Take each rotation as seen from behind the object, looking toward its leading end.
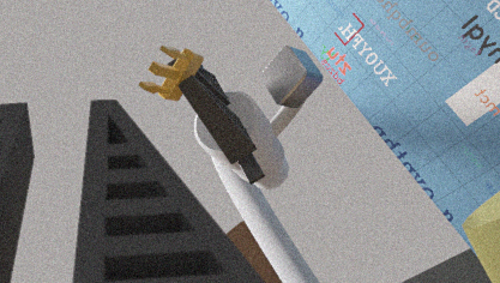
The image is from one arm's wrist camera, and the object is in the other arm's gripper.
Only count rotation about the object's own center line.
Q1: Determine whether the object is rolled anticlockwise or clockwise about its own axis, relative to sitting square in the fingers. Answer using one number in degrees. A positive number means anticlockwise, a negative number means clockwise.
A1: -20
